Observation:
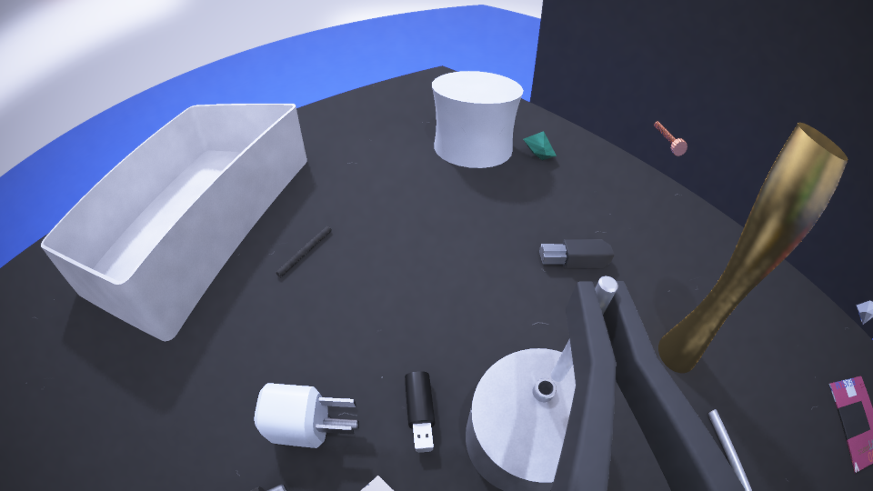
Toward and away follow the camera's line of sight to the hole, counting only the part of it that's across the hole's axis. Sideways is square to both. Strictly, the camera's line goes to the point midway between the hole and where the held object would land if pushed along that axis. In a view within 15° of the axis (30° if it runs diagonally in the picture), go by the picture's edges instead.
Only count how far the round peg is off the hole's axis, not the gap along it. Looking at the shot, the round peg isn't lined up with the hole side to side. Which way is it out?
Right

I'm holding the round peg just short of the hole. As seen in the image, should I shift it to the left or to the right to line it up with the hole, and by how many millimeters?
To the left, 1 mm

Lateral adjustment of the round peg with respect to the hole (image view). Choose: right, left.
Left
